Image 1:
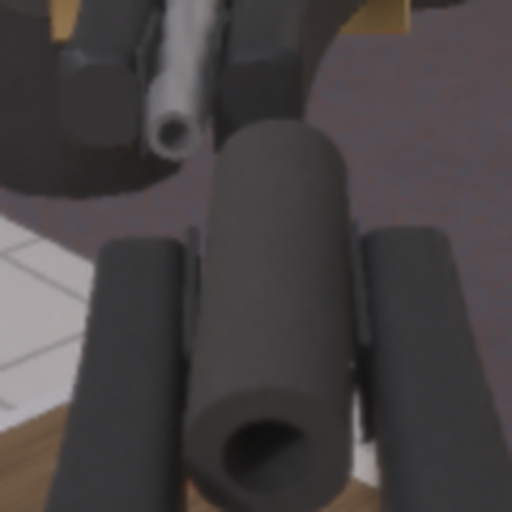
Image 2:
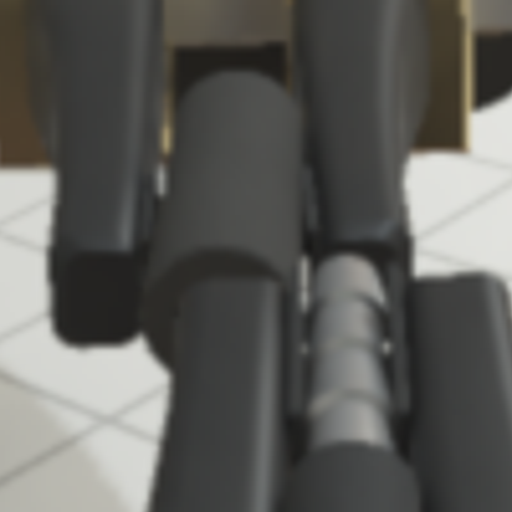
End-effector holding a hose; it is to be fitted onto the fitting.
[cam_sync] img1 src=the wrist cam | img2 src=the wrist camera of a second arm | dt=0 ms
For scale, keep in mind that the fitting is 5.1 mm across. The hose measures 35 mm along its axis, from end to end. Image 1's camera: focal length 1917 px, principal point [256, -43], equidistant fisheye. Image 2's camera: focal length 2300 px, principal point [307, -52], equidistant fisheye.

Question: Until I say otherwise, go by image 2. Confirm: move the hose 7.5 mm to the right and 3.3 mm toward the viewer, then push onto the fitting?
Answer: Yes. It's already straight, so go ahead.
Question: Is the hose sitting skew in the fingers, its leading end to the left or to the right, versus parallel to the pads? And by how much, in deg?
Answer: left, 2°
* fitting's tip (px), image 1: [174, 135]
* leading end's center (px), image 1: [280, 177]
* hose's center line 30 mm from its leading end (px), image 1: [270, 412]
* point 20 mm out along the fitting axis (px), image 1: [153, 274]
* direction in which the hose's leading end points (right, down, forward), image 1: [0.03, -0.36, 0.93]
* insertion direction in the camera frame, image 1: [0.03, -0.36, 0.93]
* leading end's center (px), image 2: [219, 321]
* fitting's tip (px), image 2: [345, 286]
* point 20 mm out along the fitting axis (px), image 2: [341, 171]
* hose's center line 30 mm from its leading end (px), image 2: [235, 154]
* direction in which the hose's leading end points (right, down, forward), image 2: [0.00, 0.26, -0.97]
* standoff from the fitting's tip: 1.7 mm
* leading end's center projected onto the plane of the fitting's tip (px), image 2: [218, 332]
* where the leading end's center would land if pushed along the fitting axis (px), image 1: [280, 166]
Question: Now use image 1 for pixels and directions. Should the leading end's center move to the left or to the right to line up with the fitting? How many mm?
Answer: left, 8.0 mm
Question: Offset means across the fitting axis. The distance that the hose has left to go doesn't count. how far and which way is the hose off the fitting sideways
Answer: 8.0 mm right
